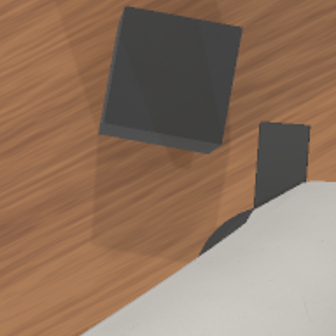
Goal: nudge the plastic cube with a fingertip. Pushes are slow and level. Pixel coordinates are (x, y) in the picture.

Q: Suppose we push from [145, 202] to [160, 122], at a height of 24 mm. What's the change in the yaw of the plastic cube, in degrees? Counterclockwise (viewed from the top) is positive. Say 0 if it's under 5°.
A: 0
